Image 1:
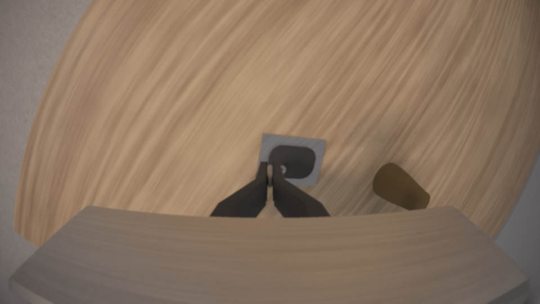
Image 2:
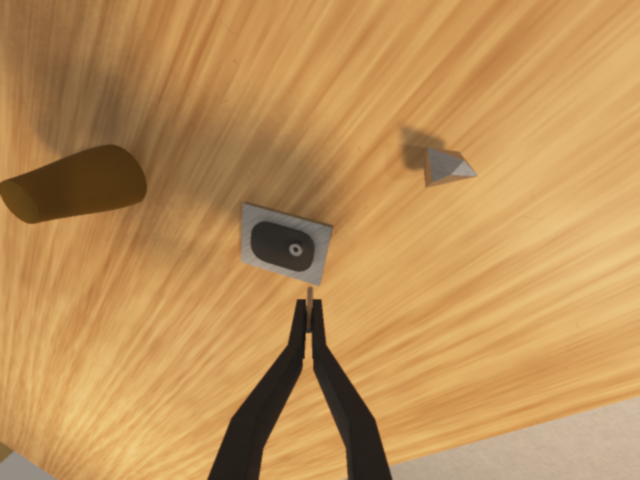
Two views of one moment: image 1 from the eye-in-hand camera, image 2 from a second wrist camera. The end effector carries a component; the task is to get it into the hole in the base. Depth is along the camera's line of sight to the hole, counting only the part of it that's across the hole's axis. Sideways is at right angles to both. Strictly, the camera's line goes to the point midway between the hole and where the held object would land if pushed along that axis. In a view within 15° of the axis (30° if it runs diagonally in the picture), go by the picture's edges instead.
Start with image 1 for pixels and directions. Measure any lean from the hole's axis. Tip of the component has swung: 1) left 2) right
2

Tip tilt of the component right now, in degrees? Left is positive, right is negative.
-15.4°

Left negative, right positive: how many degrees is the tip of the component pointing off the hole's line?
15.4°

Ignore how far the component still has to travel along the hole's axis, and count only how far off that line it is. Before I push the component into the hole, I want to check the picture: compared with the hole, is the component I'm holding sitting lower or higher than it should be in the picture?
higher

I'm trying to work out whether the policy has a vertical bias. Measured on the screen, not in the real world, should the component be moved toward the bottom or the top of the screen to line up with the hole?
Bottom

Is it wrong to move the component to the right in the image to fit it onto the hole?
No

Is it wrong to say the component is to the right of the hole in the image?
Yes

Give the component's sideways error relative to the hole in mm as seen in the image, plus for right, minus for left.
-15.8 mm

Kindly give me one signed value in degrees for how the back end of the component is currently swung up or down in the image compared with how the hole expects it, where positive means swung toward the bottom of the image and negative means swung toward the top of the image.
-2.4°

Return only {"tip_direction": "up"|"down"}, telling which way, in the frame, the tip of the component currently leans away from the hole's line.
{"tip_direction": "down"}
